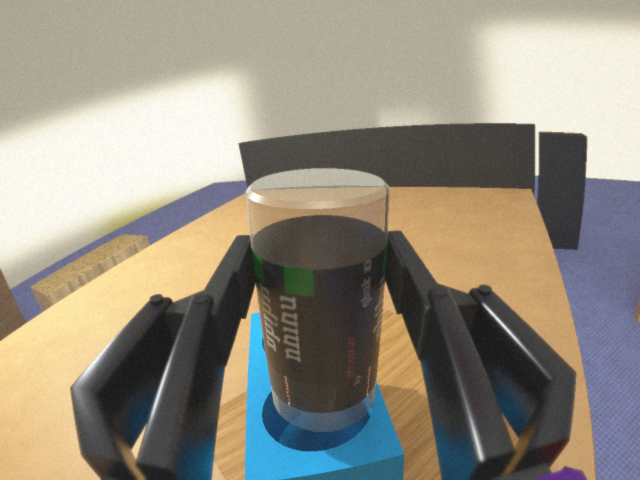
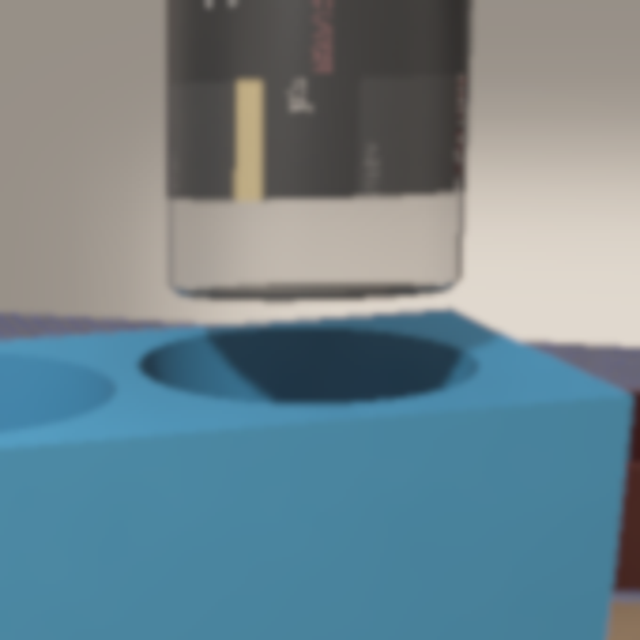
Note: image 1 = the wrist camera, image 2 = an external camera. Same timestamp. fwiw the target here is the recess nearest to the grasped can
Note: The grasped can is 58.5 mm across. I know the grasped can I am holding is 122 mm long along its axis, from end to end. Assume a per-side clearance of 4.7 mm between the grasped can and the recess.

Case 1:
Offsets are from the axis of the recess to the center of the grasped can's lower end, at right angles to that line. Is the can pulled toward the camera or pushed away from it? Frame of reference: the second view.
pushed
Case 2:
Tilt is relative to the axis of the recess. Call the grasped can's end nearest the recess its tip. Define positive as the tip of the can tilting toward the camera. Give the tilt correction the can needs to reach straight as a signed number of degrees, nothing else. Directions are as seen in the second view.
-7
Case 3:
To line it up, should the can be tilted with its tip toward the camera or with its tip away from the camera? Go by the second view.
Tilt it 7° with its tip away from the camera.
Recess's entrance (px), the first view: [316, 406]
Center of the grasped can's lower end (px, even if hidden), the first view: [323, 394]
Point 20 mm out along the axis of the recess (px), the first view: [310, 384]
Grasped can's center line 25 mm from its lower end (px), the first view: [322, 363]
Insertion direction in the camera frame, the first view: [0.15, 0.91, 0.38]
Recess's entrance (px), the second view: [307, 363]
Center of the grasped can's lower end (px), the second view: [313, 291]
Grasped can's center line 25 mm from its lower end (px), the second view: [315, 159]
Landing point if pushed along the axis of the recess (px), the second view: [310, 355]
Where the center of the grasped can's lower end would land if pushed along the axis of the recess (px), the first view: [326, 407]
